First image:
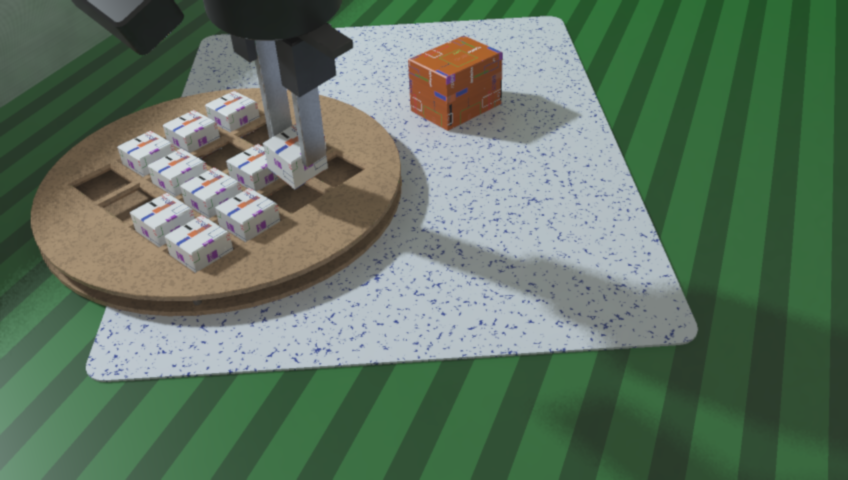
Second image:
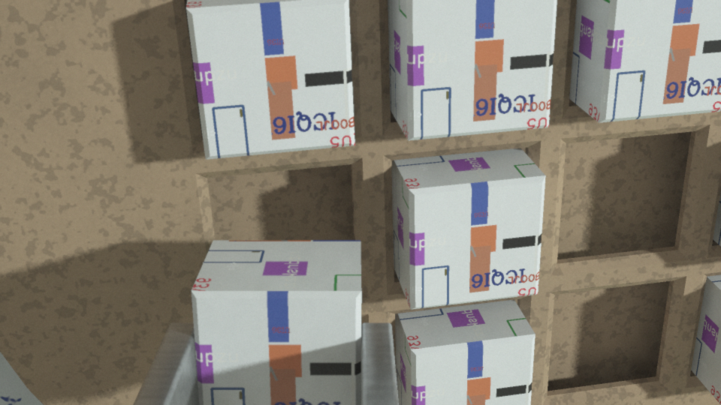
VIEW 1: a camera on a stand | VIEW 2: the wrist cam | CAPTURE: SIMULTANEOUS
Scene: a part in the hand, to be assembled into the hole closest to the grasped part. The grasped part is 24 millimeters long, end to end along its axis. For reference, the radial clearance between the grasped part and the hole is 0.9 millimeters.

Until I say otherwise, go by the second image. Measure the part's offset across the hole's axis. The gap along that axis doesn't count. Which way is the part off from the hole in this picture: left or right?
left

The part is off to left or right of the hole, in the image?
Left

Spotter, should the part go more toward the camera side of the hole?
Yes

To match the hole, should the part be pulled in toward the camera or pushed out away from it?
Pulled in

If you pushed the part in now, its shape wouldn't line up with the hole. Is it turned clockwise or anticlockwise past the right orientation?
It's turned clockwise past it.

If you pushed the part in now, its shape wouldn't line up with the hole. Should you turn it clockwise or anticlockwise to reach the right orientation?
Turn it anticlockwise.

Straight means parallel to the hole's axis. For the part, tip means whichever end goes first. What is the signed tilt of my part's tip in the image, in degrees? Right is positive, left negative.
8.0°

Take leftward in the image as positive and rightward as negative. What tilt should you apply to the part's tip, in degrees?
8.0°

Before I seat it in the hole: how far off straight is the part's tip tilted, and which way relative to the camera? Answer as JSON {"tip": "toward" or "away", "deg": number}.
{"tip": "away", "deg": 7.1}
